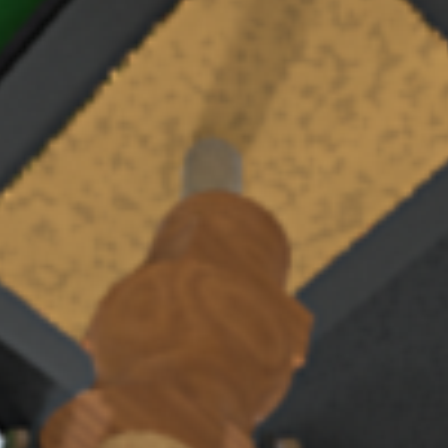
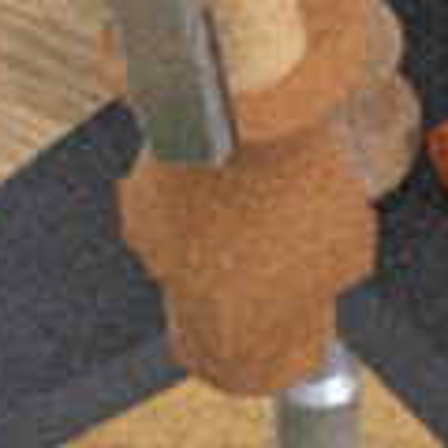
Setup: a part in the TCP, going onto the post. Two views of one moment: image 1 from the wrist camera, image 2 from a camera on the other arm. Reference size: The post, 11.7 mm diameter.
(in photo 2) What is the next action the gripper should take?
Swing the part's back end 8 degrees away from the viewer, pivoting on its leading end. Move the part 8.6 mm to the right and 4.5 mm toward the viewer. Then guide it straight on.
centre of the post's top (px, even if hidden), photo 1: [206, 298]
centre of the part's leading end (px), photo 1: [222, 253]
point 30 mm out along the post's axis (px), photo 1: [201, 404]
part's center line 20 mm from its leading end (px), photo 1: [200, 321]
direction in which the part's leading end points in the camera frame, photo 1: [0.16, -0.64, 0.75]
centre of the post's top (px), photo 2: [316, 361]
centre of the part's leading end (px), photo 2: [251, 327]
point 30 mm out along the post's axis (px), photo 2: [316, 199]
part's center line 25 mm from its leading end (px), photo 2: [244, 214]
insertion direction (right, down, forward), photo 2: [0.05, 0.75, 0.66]
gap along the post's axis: 1.9 mm
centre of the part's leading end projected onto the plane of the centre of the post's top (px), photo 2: [252, 337]
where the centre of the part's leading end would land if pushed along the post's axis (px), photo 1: [222, 247]

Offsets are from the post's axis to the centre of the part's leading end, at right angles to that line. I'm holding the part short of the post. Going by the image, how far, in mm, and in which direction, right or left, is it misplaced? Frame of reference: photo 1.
2.4 mm, right

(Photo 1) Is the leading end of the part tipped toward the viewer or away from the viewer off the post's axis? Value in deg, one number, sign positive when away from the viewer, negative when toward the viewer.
-1

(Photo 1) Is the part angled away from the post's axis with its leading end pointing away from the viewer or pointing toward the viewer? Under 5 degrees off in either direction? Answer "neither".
neither
